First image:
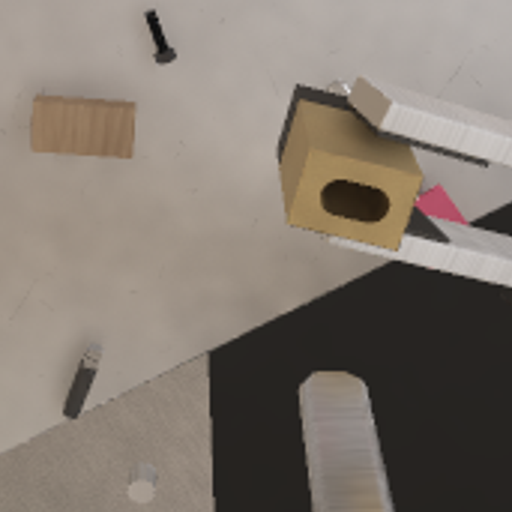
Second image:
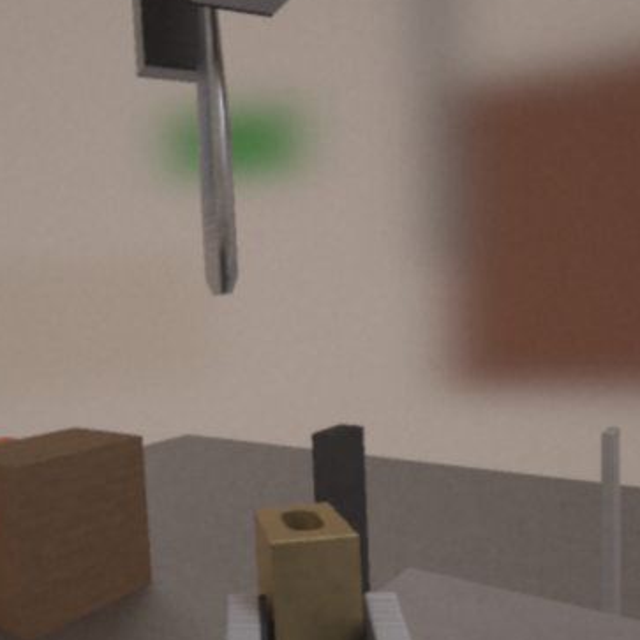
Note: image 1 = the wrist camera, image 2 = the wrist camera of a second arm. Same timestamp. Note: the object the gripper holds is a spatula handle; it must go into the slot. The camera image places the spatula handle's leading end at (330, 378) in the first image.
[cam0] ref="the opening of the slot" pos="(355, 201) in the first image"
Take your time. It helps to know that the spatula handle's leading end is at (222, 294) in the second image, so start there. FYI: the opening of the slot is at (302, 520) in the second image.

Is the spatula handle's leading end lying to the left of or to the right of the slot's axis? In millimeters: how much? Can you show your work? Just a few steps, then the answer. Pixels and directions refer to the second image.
Leading end at (222, 294), slot at (302, 520)
Gap along the axis ≈ 53.0 mm
Pushed straight in, it lands at (234, 517)
Its miss has a component of 66.9 px to the left
Scale that way ≈ 4.27 px/mm
Offset = 66.9 / 4.27 = 15.7 mm
=> 15.7 mm left

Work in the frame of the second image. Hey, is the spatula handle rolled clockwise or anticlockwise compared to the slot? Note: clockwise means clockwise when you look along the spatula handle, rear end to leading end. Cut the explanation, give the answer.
anticlockwise

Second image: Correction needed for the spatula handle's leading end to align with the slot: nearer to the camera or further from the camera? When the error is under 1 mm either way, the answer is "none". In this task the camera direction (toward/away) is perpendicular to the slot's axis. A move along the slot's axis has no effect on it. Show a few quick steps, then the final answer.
The second image: leading end at (222, 294), slot at (302, 520)
The first image: leading end at (330, 378), slot at (355, 201)
Let g be the gap along the axis, d the offset away from the second image's camera, and s the offset to the right in the second image
s ≈ -15.7 mm
In the second image it looks 51.7 mm out along the axis: 0.96 g + 0.29 d + 0.02 s = 51.7
In the first image it looks -13.4 mm across the axis (right is positive): -0.76 d + 0.64 s = -13.4
Solving: g = 52.8 mm, d = 4.4 mm
=> nearer

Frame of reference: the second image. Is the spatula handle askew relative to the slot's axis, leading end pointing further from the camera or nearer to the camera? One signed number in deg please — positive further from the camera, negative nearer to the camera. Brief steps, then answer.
If it were straight, the spatula handle would be seen about 93° from end-on
It's seen about 93° from end-on
Its rear end leans 93 - 93 = 0°
=> 0
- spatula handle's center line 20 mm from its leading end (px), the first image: (341, 443)
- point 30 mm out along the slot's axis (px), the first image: (372, 260)
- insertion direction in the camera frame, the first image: [0.04, -0.33, 0.94]
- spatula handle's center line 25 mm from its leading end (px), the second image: (216, 186)
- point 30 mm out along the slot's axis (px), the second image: (295, 390)
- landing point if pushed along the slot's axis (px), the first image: (308, 252)

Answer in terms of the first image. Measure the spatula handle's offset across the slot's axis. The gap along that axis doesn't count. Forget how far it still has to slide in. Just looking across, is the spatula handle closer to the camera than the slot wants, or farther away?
farther away

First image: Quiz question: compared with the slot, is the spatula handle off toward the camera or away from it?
Away from it
